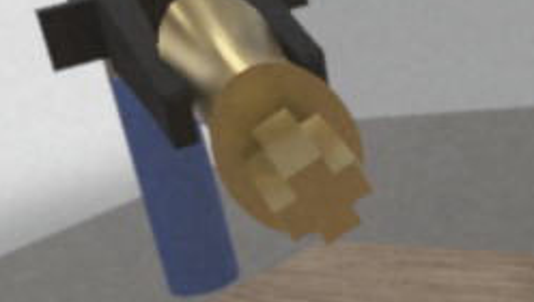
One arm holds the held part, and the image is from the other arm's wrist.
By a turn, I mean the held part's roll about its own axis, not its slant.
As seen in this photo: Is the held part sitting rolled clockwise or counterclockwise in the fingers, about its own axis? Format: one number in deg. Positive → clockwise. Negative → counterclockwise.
-20
